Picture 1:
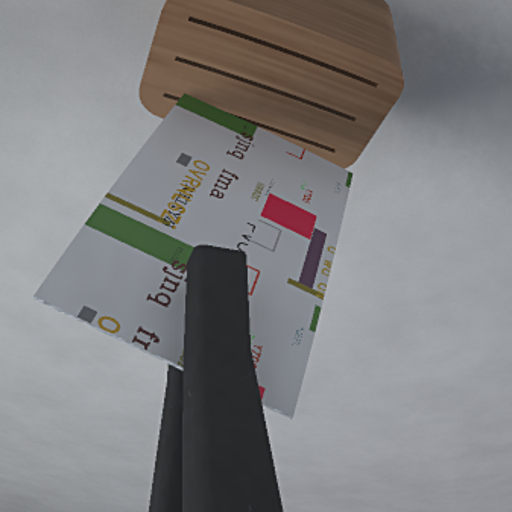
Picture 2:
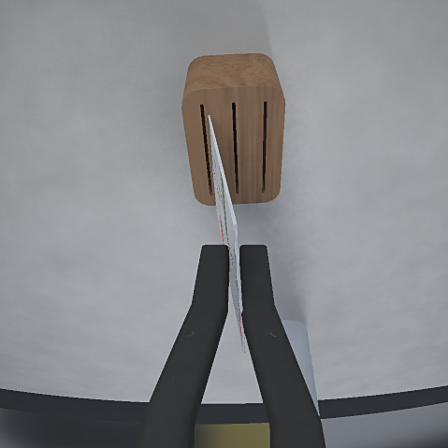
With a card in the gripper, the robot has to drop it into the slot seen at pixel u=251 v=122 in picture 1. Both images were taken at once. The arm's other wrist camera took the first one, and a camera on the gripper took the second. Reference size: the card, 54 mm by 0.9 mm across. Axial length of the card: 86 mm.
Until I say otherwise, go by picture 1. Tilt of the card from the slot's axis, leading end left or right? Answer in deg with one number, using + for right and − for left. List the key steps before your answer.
Leading end at (268, 133)
50 mm back along its center line: (218, 239)
If it were straight, that would be at (253, 270)
The difference has a component of 38.9 px left
At about 4.37 px/mm, that's 38.9 / 4.37 = 8.9 mm
Its rear end leans asin(8.9 / 50) = 10° that way, so its leading end points right
Answer: 10
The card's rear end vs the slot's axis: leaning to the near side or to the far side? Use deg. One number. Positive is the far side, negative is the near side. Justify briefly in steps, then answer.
Leading end at (268, 133)
50 mm back along its center line: (218, 239)
If it were straight, that would be at (253, 270)
The difference has a component of 21.1 px to the near side
At about 2.7 px/mm, that's 21.1 / 2.7 = 7.8 mm
Its rear end leans asin(7.8 / 50) = 9° that way, so its leading end points to the far side
Answer: -9
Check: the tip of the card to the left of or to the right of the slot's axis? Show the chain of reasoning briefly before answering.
Leading end at (268, 133), slot at (251, 122)
Gap along the axis ≈ 5.8 mm
Pushed straight in, it lands at (270, 120)
Its miss has a component of 18.1 px right
Scale that way ≈ 3.39 px/mm
Offset = 18.1 / 3.39 = 5.3 mm
Answer: right
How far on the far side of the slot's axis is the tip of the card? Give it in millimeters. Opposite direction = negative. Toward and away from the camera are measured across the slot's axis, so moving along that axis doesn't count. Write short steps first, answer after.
Picture 1: leading end at (268, 133), slot at (251, 122)
Picture 2: leading end at (213, 168), slot at (206, 154)
Let g be the gap along the axis, d the offset away from picture 1's camera, and s the offset to the right in picture 1
s ≈ 5.3 mm
In picture 1 it looks 2.3 mm out along the axis: 0.63 g + 0.78 d - 0.02 s = 2.3
In picture 2 it looks 3.4 mm across the axis (right is positive): -0.93 d + 0.36 s = 3.4
Solving: g = 5.8 mm, d = -1.6 mm
Answer: -1.6
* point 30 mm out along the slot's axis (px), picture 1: (241, 193)
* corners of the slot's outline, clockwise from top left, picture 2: (200, 106), (203, 105), (212, 194), (209, 194)
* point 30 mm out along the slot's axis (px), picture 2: (205, 196)
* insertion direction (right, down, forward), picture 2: [-0.07, -0.80, 0.60]
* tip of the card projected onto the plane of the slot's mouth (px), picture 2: (213, 161)
